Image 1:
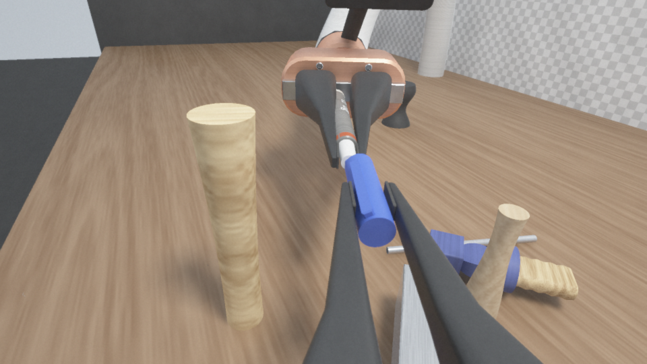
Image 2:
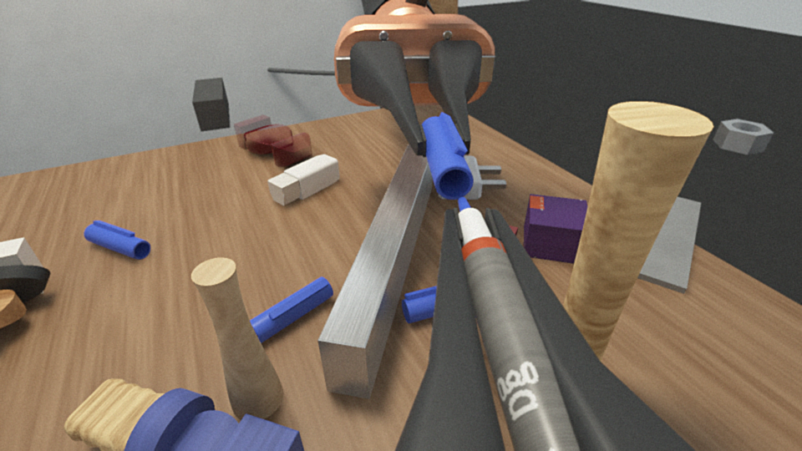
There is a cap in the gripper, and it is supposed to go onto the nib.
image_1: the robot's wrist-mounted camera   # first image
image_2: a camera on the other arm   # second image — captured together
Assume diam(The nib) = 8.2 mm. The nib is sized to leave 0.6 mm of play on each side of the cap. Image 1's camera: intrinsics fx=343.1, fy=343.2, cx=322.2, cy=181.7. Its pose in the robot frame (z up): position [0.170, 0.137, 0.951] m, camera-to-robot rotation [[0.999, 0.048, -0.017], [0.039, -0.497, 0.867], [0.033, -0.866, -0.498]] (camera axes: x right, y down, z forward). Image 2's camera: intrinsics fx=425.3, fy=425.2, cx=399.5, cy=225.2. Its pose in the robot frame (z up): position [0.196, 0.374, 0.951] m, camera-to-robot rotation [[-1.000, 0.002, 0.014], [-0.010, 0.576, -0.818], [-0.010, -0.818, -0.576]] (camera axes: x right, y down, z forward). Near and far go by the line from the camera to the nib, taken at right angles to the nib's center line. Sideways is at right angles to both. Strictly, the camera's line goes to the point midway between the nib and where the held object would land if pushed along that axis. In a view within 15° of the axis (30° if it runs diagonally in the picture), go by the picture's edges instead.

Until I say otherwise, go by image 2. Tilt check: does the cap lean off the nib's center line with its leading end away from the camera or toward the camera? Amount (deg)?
0°

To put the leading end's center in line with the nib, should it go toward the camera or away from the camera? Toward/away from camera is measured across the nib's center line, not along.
away

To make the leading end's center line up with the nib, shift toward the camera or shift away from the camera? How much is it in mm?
away, 5.5 mm

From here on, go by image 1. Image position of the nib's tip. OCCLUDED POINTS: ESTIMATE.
(351, 174)

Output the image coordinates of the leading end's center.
(358, 165)

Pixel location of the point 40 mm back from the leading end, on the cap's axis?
(375, 228)

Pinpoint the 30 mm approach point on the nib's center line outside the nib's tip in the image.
(360, 218)

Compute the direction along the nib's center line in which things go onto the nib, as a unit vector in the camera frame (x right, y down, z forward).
[-0.03, -0.52, 0.85]

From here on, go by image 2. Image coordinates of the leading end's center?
(454, 183)

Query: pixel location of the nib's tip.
(462, 200)

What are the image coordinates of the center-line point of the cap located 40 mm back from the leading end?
(435, 133)

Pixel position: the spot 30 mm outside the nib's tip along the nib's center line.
(446, 158)

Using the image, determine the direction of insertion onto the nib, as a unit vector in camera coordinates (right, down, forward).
[0.06, 0.55, -0.83]

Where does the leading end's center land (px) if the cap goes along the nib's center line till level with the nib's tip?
(455, 185)

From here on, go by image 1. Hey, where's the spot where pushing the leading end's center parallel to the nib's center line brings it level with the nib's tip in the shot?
(358, 164)

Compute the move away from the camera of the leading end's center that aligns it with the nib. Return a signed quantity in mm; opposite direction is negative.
4.2

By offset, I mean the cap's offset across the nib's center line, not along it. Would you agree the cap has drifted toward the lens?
Yes

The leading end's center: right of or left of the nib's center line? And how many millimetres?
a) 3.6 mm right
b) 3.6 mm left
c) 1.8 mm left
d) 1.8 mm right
a

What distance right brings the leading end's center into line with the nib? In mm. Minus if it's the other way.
-3.6
